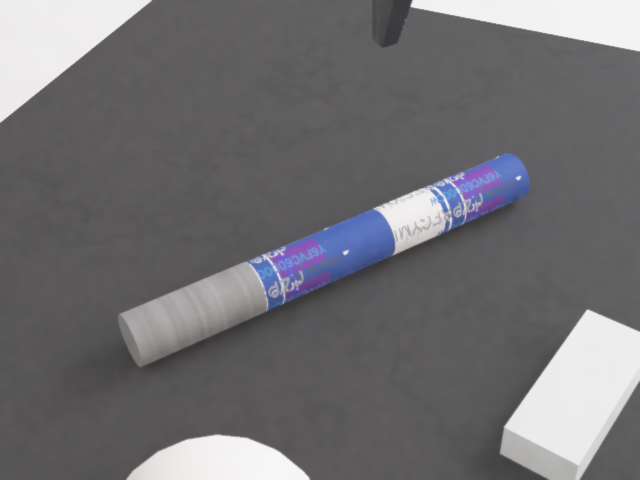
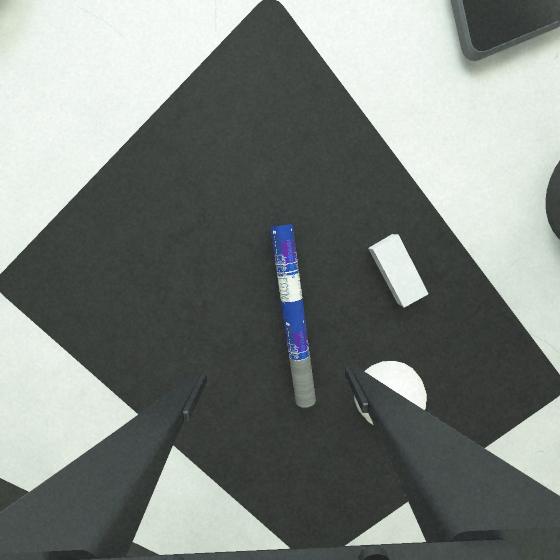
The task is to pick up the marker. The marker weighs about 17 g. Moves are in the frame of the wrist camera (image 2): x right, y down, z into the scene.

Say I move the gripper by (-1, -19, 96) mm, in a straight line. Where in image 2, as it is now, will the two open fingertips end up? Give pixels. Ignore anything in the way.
(237, 311) and (314, 308)

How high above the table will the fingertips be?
-7 mm

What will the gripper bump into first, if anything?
The table
